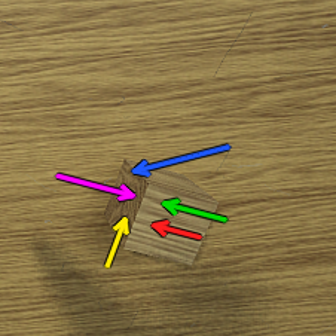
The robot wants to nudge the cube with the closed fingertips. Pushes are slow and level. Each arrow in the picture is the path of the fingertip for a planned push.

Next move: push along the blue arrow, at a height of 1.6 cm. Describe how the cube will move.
It slides, and turns counterclockwise by about 15° (seen from above).
